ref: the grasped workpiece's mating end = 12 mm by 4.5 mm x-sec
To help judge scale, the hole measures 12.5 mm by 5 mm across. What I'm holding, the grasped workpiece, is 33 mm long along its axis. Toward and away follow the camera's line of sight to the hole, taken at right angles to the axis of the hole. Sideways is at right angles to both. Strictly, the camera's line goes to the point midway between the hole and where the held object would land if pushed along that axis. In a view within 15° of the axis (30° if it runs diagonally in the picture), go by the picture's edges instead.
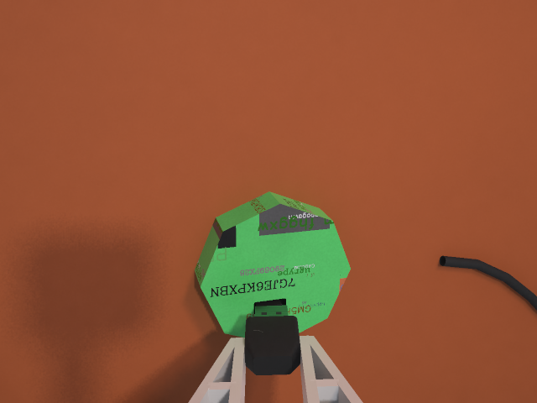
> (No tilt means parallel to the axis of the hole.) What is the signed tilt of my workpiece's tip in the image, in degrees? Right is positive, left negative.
14°

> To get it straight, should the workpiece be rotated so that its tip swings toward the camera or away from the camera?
Toward the camera

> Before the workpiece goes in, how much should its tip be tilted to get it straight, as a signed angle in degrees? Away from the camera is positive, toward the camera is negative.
-7°

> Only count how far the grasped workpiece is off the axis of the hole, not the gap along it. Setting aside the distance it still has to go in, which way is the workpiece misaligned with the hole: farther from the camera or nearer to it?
Farther

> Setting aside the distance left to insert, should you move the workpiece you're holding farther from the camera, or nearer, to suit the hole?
Nearer
